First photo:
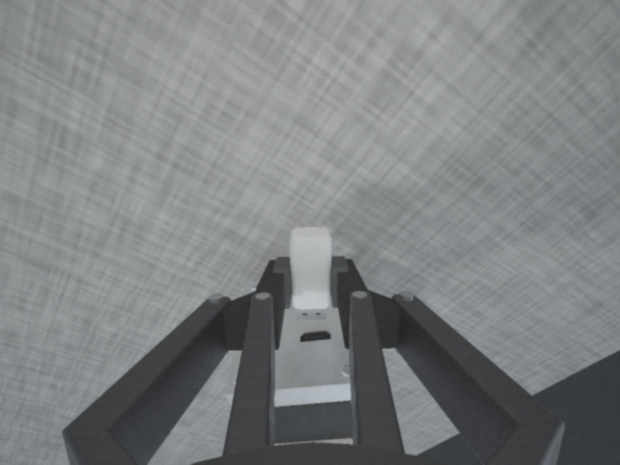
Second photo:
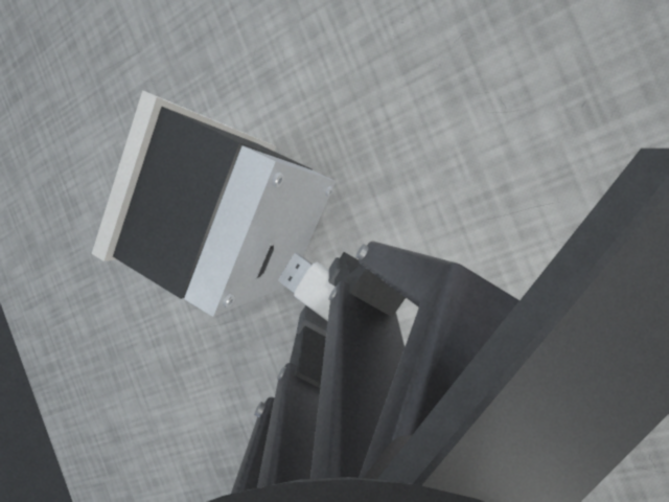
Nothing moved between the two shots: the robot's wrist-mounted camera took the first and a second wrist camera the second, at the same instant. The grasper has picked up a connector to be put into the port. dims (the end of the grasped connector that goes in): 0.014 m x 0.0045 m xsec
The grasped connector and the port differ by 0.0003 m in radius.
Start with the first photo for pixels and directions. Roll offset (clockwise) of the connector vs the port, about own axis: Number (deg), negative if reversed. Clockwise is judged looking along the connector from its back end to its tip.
0
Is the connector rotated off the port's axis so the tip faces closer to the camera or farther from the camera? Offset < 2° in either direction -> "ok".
ok
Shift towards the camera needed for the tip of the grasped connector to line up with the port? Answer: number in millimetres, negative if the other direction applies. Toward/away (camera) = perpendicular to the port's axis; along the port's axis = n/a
6
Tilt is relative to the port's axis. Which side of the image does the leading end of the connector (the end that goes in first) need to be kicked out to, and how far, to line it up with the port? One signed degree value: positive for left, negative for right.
-7°
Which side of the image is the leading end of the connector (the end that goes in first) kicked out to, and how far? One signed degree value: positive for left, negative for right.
7°
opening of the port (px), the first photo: (315, 336)
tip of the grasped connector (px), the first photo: (311, 316)
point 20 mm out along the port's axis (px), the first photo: (309, 307)
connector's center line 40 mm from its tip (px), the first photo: (310, 251)
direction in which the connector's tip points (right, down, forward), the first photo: [0.01, 0.81, 0.59]
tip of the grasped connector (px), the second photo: (287, 266)
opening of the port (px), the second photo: (266, 261)
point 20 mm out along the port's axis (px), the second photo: (308, 284)
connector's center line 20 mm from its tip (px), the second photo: (326, 294)
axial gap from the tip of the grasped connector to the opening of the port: 7 mm
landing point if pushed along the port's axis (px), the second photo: (273, 258)
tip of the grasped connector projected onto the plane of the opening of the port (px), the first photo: (313, 326)
